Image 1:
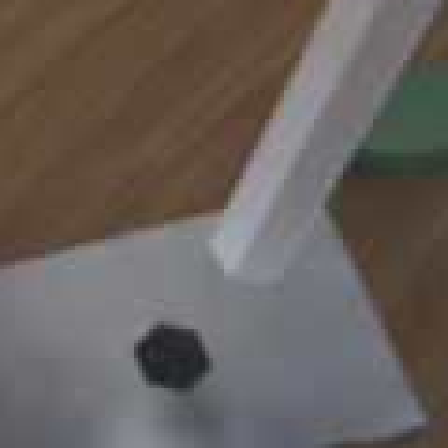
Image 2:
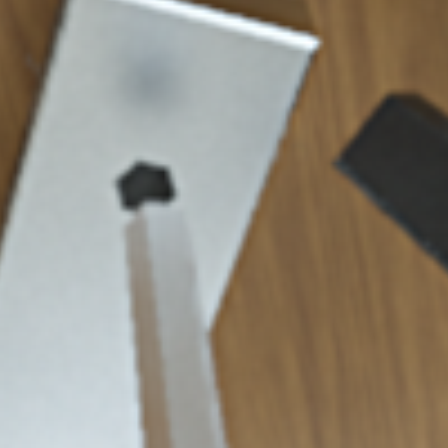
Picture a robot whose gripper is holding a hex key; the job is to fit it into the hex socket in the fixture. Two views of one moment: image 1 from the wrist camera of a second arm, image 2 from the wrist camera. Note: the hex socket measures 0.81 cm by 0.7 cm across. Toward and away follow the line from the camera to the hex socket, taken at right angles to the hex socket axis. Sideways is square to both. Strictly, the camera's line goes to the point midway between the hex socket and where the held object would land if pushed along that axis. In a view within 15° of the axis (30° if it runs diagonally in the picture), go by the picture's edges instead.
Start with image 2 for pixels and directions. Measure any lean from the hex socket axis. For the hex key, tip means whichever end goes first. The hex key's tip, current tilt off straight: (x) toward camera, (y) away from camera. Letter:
y
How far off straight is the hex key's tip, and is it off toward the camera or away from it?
5°, away from the camera
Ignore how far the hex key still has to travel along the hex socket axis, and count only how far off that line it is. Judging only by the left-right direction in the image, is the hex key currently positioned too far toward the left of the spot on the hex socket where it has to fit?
No
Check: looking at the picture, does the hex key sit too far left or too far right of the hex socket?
Too far right
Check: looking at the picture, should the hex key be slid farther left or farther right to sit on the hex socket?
Farther left
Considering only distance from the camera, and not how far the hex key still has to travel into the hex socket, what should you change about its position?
Move it farther from the camera
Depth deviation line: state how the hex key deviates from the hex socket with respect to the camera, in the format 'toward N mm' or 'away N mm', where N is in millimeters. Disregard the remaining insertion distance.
toward 4.3 mm
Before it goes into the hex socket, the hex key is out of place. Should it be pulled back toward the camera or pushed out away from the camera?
Pushed out
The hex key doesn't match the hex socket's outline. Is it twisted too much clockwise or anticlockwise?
anticlockwise
